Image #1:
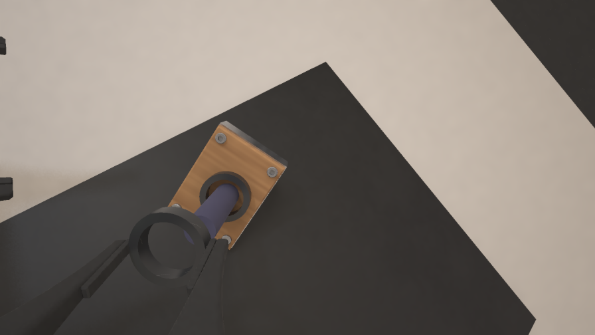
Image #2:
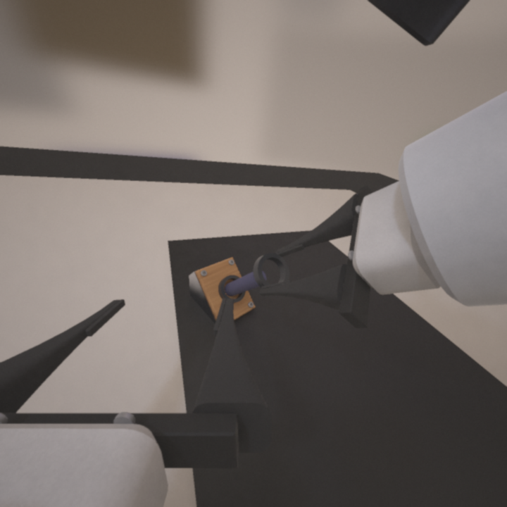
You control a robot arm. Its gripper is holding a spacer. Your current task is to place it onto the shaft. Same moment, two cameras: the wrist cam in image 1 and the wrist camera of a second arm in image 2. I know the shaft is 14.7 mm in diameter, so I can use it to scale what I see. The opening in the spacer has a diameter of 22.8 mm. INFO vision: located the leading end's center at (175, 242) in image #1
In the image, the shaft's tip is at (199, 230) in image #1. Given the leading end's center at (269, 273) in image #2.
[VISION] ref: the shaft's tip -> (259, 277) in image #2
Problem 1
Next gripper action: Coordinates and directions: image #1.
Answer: Swing the spacer's tail end 5 deg right, pivoting on its leading end. Shift the spacer 3.5 mm right and 3.2 mm down in the image. Then push it straight on.
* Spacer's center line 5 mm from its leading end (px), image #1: (169, 248)
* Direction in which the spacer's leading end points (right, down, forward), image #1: [0.10, -0.20, 0.97]
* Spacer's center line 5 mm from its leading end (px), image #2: (272, 271)
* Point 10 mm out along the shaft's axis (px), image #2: (266, 274)
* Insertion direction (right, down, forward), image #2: [-0.53, 0.32, 0.79]
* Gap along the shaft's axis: 20.5 mm
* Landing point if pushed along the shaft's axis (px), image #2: (255, 278)
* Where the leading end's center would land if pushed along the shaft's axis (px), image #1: (191, 224)
